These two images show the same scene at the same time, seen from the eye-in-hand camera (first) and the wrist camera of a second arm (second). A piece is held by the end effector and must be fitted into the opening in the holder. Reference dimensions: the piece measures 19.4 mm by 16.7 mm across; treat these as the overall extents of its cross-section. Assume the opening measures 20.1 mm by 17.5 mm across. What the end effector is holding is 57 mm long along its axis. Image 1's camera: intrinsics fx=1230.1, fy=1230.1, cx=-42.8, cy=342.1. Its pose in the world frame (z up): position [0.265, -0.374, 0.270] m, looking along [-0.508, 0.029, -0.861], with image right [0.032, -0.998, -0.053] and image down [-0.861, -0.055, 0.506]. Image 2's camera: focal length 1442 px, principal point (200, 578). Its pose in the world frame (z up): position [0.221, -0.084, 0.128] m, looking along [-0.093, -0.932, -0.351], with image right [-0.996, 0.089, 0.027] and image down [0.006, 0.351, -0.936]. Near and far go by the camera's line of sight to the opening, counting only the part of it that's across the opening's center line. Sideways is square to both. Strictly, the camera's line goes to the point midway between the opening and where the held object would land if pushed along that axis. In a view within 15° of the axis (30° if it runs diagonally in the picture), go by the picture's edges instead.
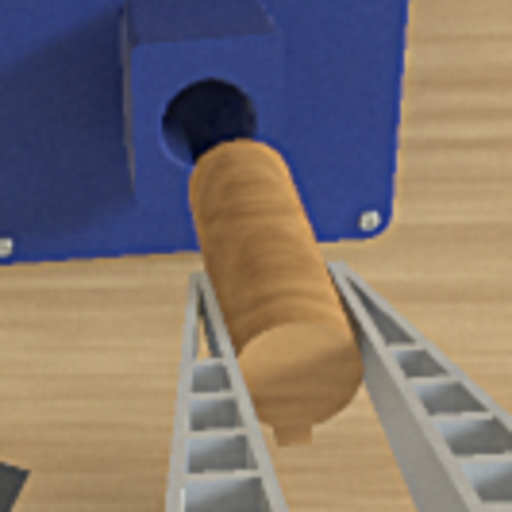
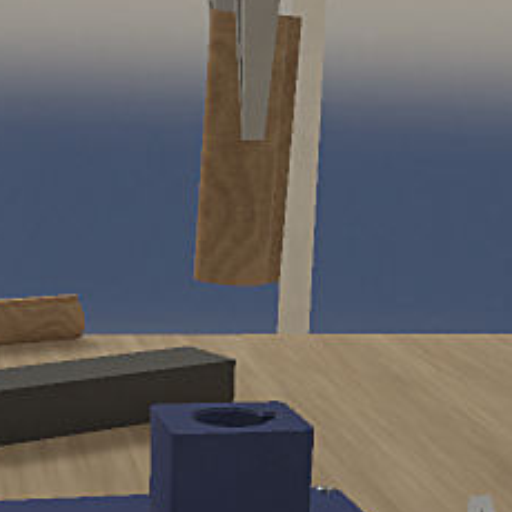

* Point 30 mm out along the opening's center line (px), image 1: (229, 188)

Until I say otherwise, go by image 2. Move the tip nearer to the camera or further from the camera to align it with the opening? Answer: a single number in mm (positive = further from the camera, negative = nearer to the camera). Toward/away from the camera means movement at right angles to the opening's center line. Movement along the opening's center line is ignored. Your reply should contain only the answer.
-1.0
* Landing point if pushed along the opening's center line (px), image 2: (225, 415)

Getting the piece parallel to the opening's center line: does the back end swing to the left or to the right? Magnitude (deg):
Left, 2°
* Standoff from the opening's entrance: 31.8 mm
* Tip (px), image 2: (230, 279)
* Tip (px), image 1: (238, 186)
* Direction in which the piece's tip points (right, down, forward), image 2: [-0.07, 0.93, 0.35]
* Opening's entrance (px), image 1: (207, 125)
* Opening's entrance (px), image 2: (230, 416)
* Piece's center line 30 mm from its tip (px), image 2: (240, 142)
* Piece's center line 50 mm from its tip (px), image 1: (288, 349)
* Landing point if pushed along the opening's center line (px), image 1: (214, 120)
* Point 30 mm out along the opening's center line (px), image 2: (235, 288)
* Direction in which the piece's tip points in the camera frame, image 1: [0.06, -0.54, 0.84]

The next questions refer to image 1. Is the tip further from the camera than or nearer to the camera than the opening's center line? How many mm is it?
Nearer, 0.5 mm

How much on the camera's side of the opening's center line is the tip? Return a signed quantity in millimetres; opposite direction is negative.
0.5
